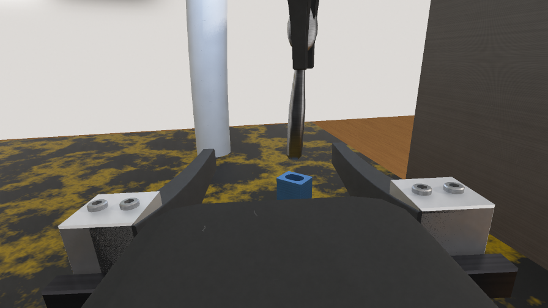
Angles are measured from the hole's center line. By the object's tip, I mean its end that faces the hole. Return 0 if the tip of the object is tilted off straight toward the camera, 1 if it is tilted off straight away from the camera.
0
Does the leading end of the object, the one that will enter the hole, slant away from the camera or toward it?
toward
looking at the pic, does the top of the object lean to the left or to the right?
right
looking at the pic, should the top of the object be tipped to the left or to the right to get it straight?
left
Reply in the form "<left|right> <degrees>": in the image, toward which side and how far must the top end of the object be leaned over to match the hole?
left 3
